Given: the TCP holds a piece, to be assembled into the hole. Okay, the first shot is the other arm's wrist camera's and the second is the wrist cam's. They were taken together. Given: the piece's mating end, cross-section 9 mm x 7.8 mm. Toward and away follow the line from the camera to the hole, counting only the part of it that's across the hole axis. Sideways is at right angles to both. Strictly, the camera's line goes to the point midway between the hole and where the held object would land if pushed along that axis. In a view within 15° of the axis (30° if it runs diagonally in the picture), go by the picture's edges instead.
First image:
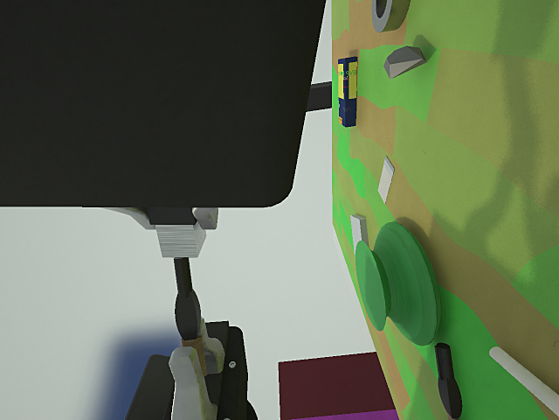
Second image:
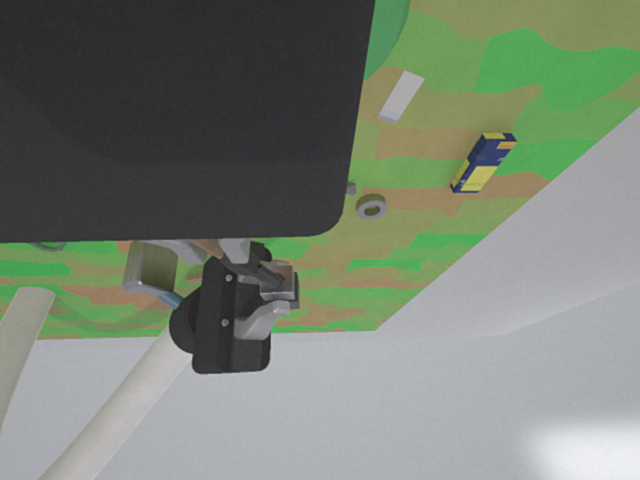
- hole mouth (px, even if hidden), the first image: (186, 246)
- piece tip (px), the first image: (181, 257)
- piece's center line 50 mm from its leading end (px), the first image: (192, 345)
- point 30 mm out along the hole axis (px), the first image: (193, 288)
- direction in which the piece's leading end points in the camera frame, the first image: [-0.11, -0.99, -0.04]
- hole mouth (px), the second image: (276, 279)
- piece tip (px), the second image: (275, 281)
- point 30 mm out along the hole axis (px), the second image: (269, 262)
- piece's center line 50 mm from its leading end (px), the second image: (215, 242)
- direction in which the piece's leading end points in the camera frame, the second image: [0.40, 0.46, 0.79]
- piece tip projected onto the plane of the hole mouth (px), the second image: (276, 284)
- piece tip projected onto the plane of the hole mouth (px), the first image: (179, 246)
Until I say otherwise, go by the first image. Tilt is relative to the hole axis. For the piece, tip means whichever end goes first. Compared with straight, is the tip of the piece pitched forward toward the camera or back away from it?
The tip is pitched back away from the camera.
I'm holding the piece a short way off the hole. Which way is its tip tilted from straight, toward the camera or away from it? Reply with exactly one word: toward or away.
away
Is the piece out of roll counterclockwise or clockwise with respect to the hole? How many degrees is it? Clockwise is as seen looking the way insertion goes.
clockwise, 1°
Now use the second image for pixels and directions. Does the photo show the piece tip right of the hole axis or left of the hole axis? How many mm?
left, 2 mm
